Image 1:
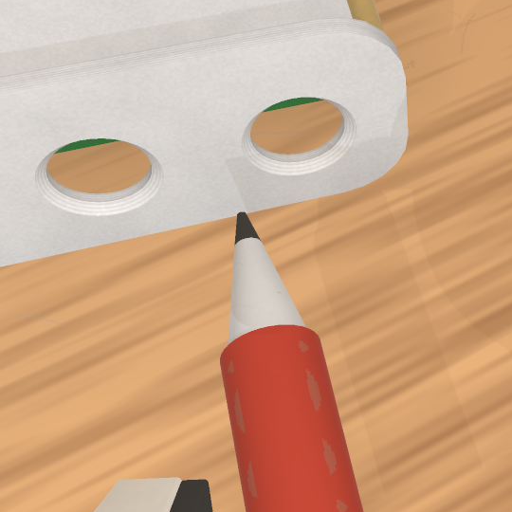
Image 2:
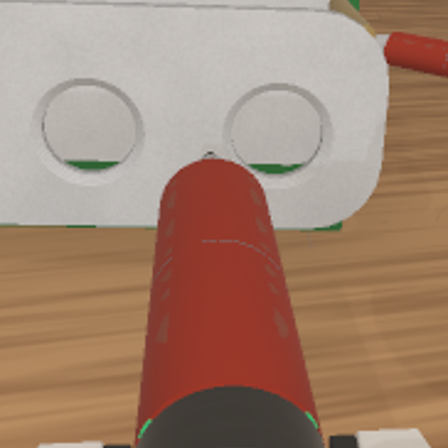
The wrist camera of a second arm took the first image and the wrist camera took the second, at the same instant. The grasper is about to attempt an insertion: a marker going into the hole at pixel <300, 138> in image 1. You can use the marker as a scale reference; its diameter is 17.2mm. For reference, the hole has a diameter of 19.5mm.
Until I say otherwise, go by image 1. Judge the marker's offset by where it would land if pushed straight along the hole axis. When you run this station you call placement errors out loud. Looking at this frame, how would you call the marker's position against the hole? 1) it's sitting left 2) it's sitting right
1
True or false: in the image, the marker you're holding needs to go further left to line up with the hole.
False
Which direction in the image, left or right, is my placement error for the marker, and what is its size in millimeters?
Left, 14 mm
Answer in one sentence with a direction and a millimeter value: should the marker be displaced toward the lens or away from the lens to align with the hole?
It should be displaced 1 mm away from the lens.
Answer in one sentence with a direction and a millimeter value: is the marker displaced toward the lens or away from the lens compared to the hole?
It is displaced 1 mm toward the lens.
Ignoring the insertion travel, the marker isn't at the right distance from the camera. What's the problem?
It's too close to the camera.
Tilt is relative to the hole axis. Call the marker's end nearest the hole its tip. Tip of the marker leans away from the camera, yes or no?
Yes
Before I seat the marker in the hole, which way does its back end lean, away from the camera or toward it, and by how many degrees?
Toward the camera, by 2 degrees.
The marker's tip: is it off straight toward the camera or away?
Away, by 2°.
